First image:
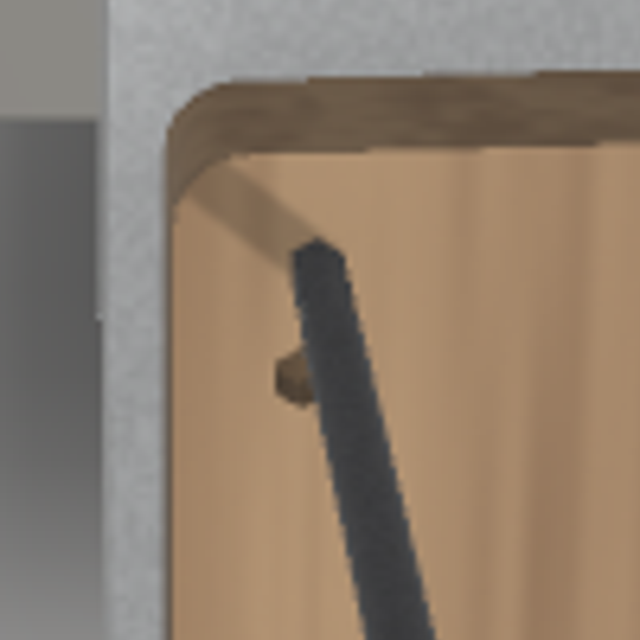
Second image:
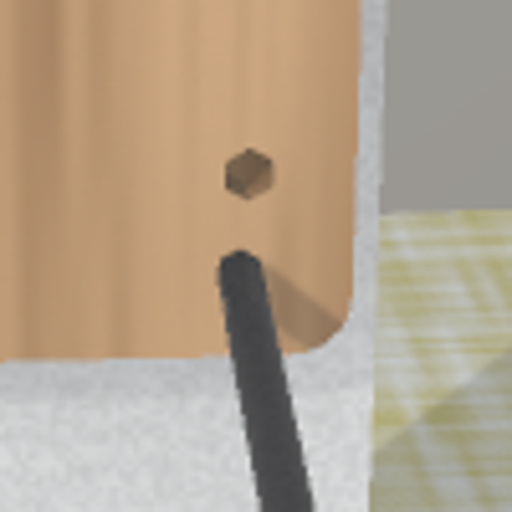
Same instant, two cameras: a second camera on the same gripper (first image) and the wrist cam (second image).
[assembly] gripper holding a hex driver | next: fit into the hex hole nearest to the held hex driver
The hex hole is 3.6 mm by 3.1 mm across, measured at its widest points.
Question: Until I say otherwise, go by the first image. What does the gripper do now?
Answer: Roll the hex driver 3° counterclockwise, as seen from its tail end. Shift the hex driver 1.8 mm left and 6.2 mm away from the camera. Then slide it straight in.
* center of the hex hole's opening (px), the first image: (303, 377)
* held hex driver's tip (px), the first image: (316, 264)
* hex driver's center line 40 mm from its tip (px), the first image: (386, 575)
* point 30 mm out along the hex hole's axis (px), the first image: (346, 610)
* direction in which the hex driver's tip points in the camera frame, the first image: [0.02, -0.46, 0.89]
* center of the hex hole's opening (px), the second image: (249, 174)
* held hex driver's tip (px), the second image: (239, 269)
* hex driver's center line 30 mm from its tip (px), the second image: (274, 444)
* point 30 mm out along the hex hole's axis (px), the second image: (291, 341)
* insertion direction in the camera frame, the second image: [0.03, -0.46, 0.89]
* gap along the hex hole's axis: 0.2 mm
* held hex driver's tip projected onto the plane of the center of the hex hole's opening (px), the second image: (238, 269)
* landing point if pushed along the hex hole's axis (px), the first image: (316, 263)
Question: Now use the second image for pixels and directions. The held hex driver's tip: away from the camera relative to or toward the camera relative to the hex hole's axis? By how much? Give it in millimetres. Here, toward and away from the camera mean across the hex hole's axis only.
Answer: away, 6.1 mm
